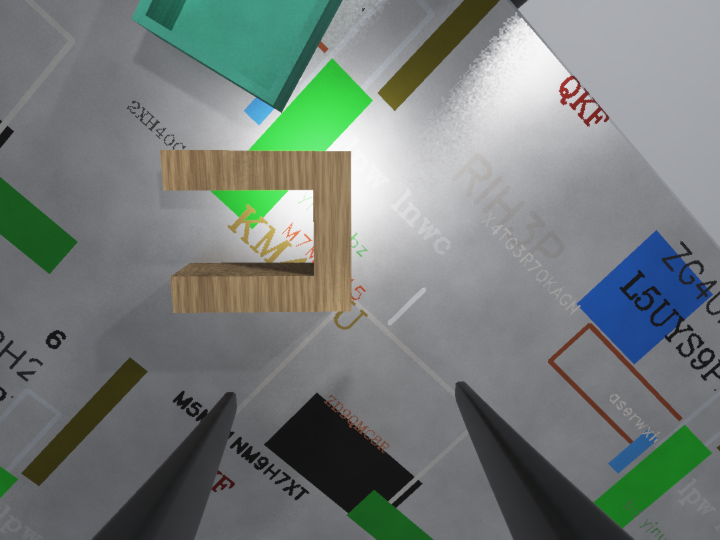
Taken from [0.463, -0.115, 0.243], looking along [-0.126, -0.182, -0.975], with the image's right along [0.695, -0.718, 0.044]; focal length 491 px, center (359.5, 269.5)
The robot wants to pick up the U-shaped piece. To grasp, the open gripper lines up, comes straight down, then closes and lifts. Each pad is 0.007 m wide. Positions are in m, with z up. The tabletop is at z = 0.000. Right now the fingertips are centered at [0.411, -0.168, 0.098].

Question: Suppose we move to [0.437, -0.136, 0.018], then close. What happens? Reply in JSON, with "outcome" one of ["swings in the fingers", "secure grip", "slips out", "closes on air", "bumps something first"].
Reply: {"outcome": "secure grip"}

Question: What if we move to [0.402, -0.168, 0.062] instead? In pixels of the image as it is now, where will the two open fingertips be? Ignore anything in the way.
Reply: [239, 372] and [416, 364]

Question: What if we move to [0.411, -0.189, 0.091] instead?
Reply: [288, 428] and [491, 418]

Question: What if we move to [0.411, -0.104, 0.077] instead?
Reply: [104, 252] and [313, 244]

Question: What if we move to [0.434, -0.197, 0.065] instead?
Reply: [350, 368] and [527, 360]
